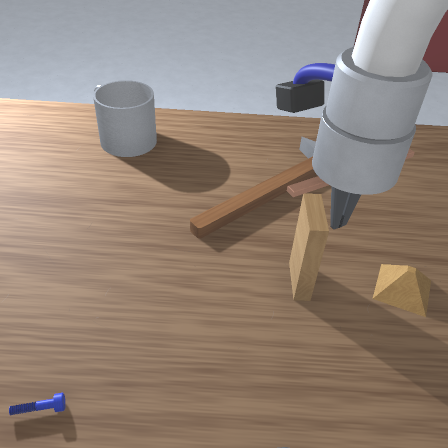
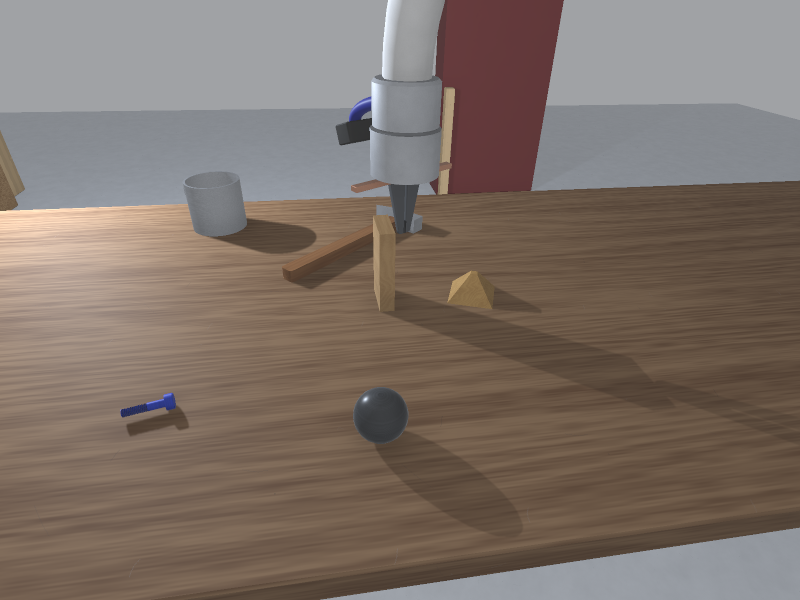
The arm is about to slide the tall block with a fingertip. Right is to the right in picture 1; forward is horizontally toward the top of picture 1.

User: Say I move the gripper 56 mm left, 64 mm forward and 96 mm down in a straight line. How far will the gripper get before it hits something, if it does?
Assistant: About 6 mm
